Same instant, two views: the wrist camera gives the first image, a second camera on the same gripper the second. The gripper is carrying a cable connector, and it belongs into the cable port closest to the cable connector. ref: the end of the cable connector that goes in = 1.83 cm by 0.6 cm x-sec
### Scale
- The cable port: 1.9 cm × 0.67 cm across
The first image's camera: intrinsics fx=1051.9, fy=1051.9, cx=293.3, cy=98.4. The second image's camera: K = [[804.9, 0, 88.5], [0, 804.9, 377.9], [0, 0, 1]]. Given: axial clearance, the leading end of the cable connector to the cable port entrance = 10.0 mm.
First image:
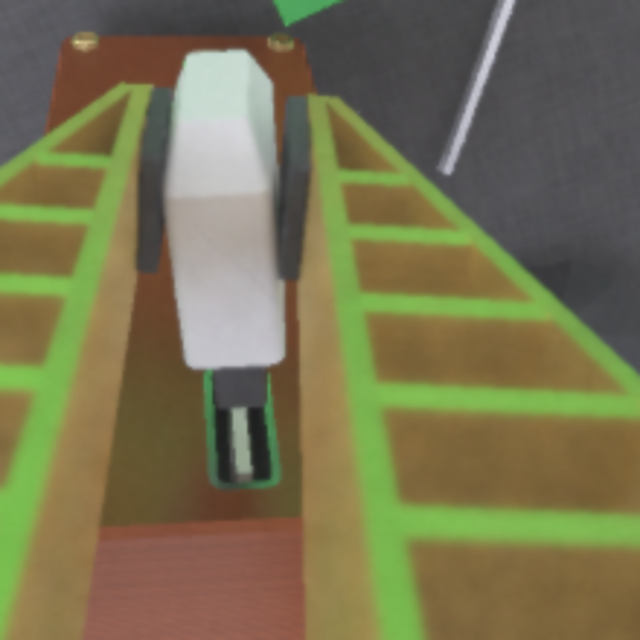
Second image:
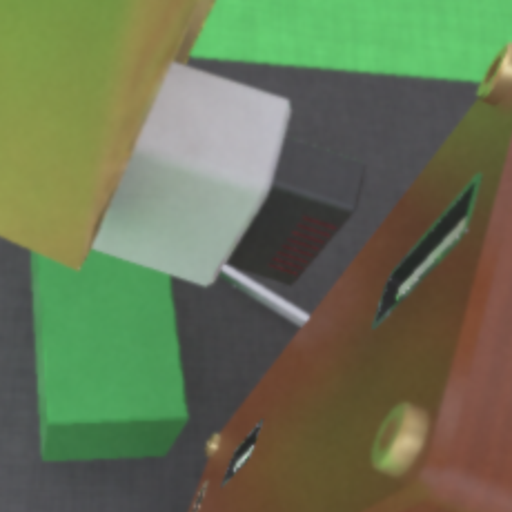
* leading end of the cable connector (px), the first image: (243, 353)
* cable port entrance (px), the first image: (240, 423)
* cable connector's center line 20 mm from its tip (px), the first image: (230, 226)
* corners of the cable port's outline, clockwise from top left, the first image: (211, 371), (260, 369), (273, 480), (217, 483)
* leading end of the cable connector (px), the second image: (326, 230)
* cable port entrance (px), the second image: (421, 258)
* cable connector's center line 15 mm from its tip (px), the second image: (193, 186)
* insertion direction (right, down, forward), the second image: [0.91, 0.40, -0.07]
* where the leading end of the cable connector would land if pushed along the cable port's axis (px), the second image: (413, 266)
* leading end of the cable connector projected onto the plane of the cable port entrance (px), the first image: (240, 412)
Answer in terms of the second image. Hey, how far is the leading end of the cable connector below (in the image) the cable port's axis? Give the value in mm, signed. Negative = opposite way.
+1
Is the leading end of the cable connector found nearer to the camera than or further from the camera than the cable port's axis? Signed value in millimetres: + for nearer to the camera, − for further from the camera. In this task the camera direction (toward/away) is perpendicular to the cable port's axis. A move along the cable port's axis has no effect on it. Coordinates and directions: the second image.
-2
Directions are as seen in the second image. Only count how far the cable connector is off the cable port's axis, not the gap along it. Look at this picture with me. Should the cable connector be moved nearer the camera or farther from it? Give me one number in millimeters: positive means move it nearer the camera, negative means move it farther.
+2 mm
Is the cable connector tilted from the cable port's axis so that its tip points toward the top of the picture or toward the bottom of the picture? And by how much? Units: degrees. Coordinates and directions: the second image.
4 deg up
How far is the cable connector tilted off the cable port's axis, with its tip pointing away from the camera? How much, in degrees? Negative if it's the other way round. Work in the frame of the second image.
+6
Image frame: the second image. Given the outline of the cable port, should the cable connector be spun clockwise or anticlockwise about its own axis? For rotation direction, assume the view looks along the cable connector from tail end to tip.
anticlockwise
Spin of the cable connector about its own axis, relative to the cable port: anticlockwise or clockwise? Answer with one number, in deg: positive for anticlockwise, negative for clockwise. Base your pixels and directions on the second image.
-5
